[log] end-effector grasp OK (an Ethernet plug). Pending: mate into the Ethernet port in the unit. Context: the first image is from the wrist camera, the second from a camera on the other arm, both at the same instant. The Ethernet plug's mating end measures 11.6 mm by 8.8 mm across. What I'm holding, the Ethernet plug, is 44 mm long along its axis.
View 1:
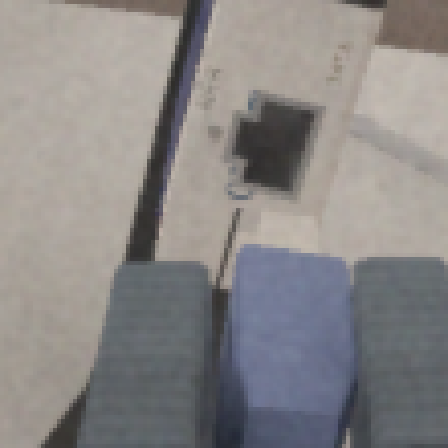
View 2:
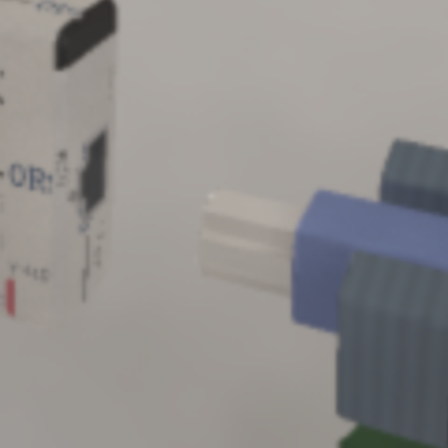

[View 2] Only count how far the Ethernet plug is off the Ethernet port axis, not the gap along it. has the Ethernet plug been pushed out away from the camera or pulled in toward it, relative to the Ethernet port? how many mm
pushed out away from the camera, 5.0 mm

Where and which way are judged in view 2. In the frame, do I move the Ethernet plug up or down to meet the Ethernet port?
up

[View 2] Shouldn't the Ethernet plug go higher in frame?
Yes

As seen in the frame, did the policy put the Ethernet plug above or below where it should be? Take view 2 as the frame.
Below
